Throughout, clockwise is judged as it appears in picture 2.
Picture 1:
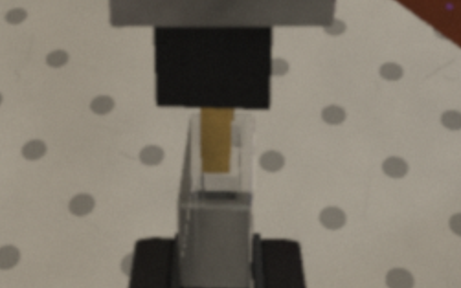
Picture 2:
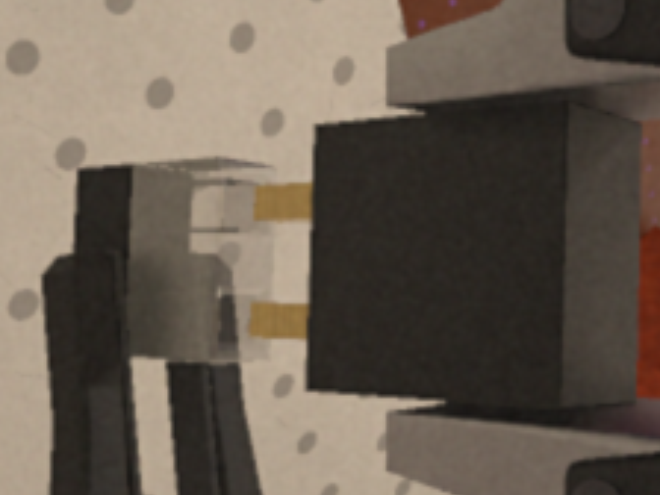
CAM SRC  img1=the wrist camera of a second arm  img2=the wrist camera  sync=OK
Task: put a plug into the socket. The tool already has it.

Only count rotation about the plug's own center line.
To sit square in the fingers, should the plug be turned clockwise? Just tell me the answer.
no
